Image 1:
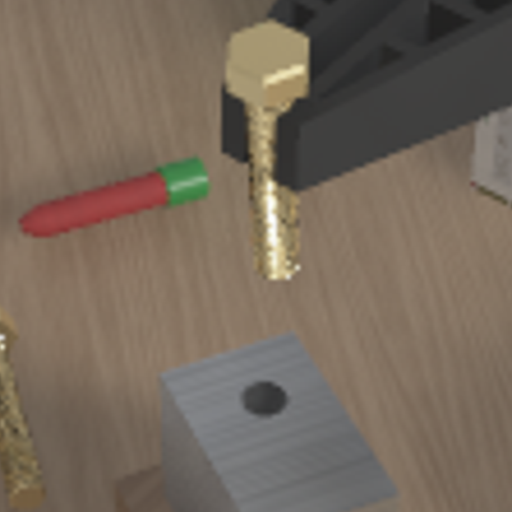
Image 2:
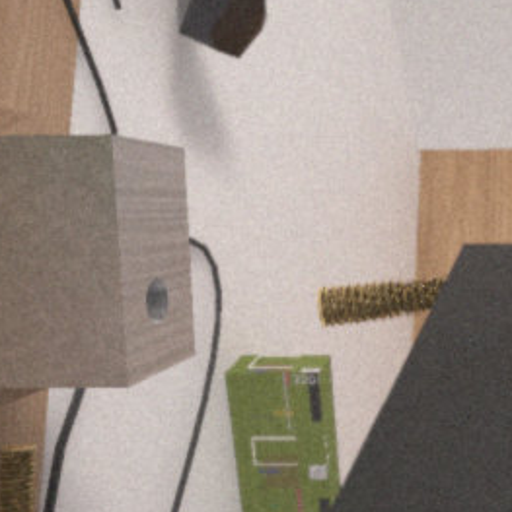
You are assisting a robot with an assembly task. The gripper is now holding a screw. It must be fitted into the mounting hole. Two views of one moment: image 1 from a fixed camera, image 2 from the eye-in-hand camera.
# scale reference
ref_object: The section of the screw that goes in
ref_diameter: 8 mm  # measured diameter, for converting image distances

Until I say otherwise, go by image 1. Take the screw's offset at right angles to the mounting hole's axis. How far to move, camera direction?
2.0 mm toward the camera.

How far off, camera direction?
2.0 mm too far from the camera.

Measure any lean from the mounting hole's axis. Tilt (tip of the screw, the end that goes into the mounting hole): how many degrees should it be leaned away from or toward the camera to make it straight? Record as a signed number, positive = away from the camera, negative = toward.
-7°

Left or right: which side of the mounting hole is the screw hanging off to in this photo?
right

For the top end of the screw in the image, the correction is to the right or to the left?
right
